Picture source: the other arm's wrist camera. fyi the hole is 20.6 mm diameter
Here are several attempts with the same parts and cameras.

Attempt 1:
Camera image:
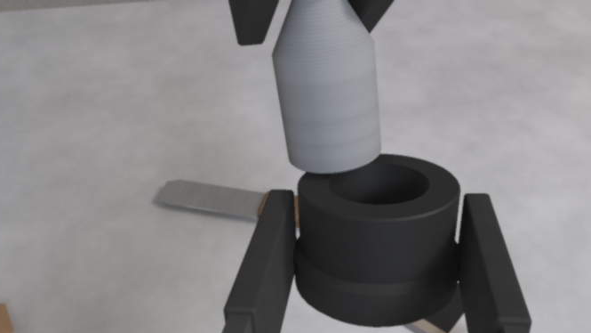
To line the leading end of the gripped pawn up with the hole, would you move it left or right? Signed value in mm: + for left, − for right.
-9.0

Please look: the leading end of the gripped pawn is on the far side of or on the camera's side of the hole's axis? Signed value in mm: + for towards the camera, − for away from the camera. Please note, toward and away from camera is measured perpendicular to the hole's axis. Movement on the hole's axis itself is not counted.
-10.7

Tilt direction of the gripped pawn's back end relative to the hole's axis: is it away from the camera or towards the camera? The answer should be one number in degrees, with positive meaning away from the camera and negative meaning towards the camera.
-2

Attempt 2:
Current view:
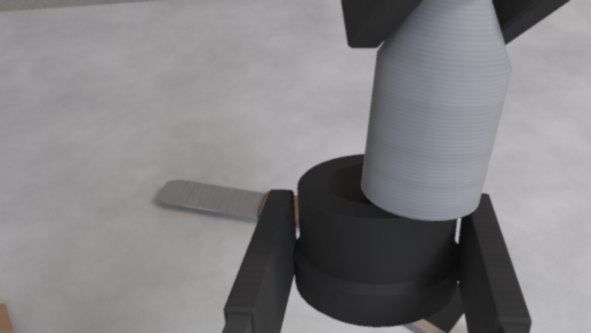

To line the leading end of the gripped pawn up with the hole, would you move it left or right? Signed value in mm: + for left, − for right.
7.6

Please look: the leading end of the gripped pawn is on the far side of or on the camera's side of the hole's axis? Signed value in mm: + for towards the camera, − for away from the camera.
15.9

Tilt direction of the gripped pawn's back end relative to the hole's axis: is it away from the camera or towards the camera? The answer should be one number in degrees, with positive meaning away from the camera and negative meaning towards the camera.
-1

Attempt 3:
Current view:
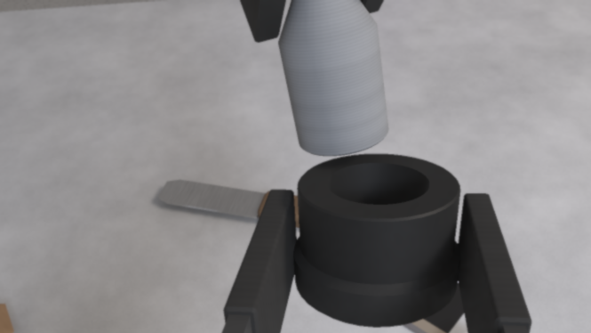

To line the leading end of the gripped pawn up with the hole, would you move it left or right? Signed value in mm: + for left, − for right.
-7.3

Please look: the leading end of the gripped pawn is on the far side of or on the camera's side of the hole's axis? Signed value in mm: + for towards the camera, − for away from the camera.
-15.9

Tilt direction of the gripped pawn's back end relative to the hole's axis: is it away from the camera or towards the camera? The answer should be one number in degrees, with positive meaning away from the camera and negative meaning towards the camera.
-4

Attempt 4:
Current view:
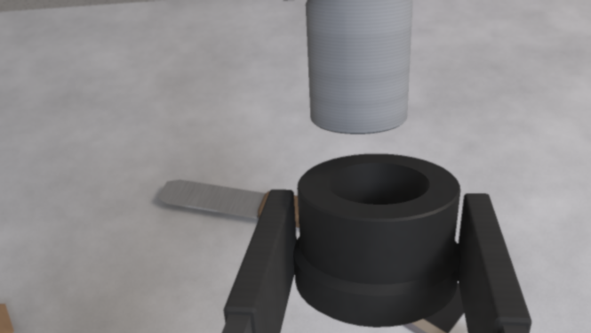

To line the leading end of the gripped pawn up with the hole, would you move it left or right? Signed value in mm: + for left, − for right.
-4.2

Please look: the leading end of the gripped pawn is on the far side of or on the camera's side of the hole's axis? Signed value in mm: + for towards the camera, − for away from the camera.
-10.6

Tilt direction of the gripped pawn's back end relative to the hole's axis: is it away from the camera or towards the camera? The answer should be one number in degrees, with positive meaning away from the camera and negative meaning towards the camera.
-1

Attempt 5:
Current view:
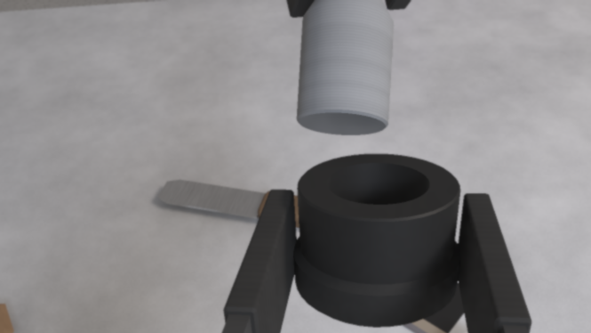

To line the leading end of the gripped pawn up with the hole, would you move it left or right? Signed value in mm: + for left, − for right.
-7.7

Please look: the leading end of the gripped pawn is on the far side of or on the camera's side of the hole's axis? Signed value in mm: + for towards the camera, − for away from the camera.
-15.7

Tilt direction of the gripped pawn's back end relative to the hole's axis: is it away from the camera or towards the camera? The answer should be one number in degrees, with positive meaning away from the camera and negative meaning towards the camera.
33

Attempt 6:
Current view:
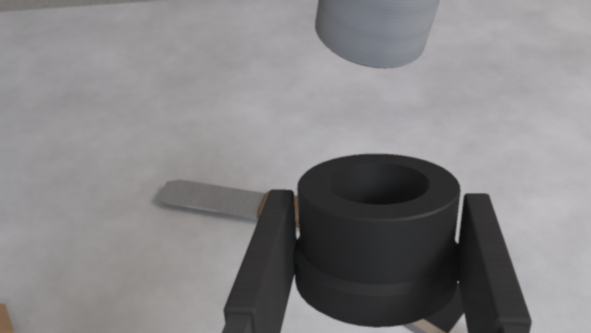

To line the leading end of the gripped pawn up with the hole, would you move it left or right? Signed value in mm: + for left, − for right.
-2.3

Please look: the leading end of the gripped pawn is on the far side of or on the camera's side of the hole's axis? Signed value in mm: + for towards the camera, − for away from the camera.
-2.5

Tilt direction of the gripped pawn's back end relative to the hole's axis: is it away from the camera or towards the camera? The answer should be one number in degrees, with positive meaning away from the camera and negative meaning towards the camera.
-21

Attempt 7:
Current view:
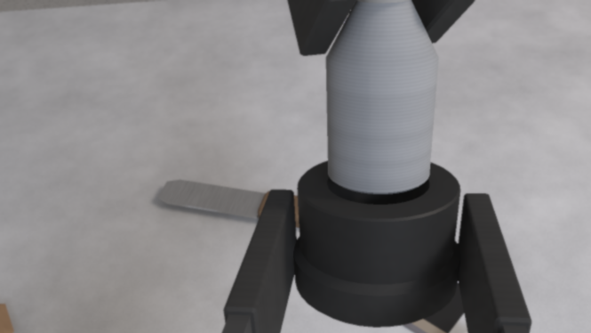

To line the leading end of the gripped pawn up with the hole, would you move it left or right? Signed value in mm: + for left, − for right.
0.0

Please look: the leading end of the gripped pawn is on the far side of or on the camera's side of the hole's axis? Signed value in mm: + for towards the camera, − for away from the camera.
0.0

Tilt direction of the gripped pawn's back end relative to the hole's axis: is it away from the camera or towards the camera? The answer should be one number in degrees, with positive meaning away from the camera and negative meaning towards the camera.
0

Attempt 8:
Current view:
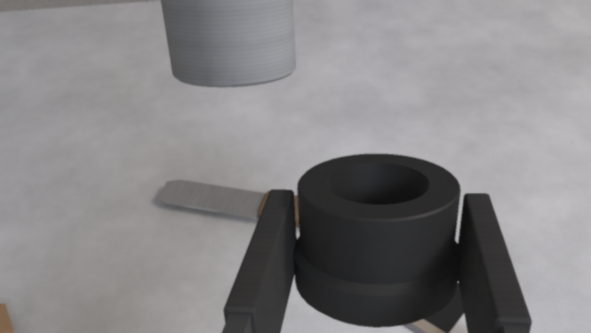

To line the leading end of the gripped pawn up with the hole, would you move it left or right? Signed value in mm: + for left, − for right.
-25.2

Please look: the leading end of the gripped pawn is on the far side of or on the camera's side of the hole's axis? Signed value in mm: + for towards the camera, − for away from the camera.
8.4

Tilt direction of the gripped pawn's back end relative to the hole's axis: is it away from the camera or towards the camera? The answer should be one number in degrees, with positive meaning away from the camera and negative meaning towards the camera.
0
